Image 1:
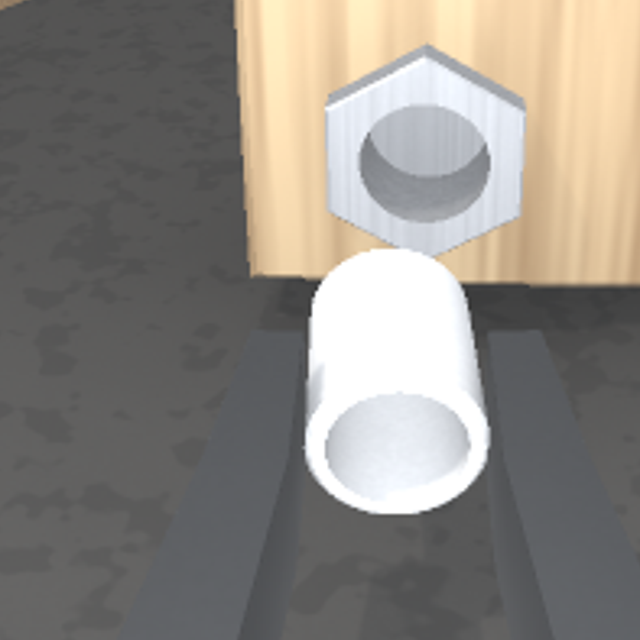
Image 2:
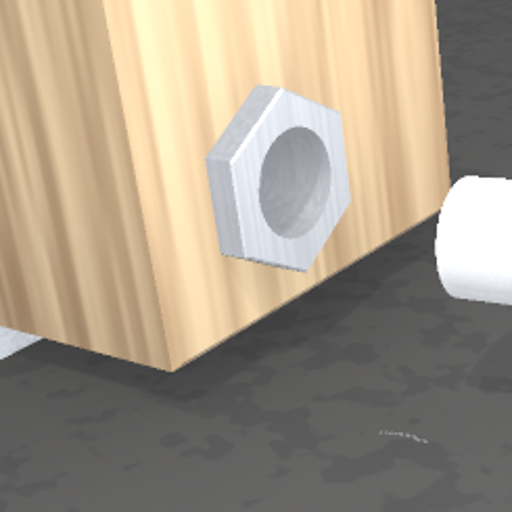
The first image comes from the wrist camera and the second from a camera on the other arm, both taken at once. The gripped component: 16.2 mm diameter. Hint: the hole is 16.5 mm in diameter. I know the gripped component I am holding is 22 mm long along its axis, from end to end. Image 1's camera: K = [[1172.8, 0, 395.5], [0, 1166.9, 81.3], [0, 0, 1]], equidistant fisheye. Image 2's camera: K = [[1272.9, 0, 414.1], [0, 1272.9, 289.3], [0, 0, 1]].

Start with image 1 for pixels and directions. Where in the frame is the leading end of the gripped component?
(389, 317)

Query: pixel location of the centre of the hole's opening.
(424, 165)

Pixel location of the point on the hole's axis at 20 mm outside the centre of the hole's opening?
(417, 241)

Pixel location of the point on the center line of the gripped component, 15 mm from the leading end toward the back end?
(394, 402)

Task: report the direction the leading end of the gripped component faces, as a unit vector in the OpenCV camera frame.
[-0.04, -0.35, 0.94]

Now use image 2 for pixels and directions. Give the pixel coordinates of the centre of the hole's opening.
(296, 183)

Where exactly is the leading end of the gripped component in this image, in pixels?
(465, 237)

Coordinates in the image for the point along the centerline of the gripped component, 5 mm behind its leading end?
(499, 241)

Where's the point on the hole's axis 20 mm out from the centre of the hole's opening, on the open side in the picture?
(408, 199)

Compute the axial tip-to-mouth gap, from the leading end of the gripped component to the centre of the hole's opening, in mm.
30.6

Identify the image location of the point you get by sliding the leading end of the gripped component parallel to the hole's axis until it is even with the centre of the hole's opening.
(288, 209)

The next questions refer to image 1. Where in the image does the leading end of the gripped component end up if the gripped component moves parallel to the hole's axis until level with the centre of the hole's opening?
(405, 187)

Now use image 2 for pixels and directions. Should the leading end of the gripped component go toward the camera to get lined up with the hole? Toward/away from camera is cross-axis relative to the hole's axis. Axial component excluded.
No

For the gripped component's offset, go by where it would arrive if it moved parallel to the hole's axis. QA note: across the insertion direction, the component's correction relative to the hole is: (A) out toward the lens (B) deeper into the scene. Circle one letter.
B

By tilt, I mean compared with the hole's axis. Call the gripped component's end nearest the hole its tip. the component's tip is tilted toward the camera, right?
yes

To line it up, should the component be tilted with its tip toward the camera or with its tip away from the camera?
Tilt it 5° with its tip away from the camera.

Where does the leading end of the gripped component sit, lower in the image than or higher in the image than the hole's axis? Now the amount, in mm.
3.9 mm lower

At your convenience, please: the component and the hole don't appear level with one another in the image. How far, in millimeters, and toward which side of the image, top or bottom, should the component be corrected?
Toward the top, 3.9 mm

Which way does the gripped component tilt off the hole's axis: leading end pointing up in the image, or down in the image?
Down
